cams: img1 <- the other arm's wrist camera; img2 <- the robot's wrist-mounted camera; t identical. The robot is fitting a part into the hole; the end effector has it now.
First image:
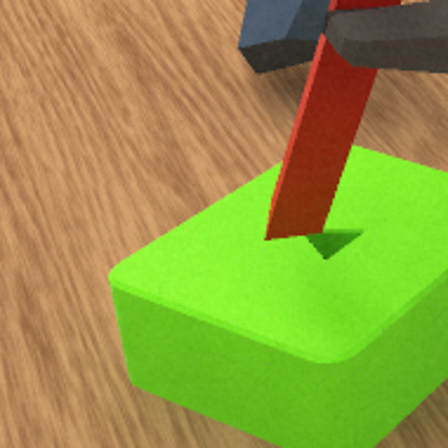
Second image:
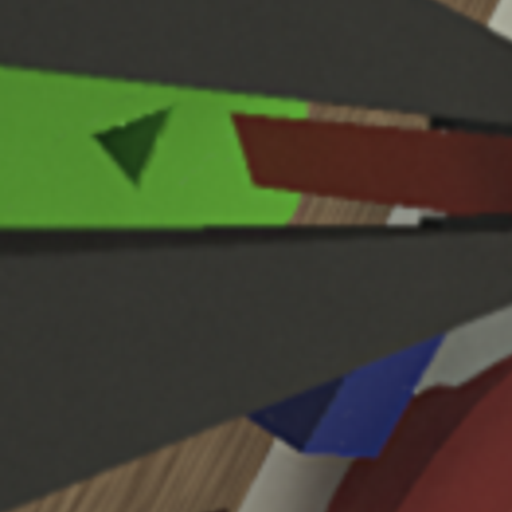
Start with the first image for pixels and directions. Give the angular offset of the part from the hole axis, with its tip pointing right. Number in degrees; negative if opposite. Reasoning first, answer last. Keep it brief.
Tip at (286, 224)
30 mm back along its center line: (326, 96)
If it were straight, that would be at (269, 71)
The difference has a component of 54.4 px right
At about 6.02 px/mm, that's 54.4 / 6.02 = 9.0 mm
Its rear end leans asin(9.0 / 30) = 17° that way, so its tip points left
Answer: -17
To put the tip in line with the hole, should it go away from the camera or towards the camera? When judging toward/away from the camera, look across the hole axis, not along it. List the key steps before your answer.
The first image: tip at (286, 224), hole at (330, 239)
The second image: tip at (259, 140), hole at (136, 143)
Let g be the gap along the axis, d the offset away from the first image's camera, and s the offset to the right in the first image
s ≈ -7.9 mm
In the first image it looks 3.4 mm out along the axis: 0.86 g + 0.51 d + 0.01 s = 3.4
In the second image it looks -9.0 mm across the axis (down is positive): 1.0 d - 0.08 s = -9.0
Solving: g = 9.8 mm, d = -9.6 mm
Answer: away
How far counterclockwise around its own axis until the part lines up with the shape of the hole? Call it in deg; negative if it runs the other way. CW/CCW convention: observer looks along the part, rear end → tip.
26
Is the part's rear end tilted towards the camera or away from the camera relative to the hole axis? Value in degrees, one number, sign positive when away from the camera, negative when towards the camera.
-13
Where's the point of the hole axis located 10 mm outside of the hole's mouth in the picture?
(326, 194)
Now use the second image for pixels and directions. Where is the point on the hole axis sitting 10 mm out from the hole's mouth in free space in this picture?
(189, 174)
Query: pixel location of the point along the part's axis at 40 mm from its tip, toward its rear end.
(477, 164)
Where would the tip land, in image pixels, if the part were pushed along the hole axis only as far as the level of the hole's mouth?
(210, 113)
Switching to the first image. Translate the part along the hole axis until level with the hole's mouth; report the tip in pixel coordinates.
(290, 268)
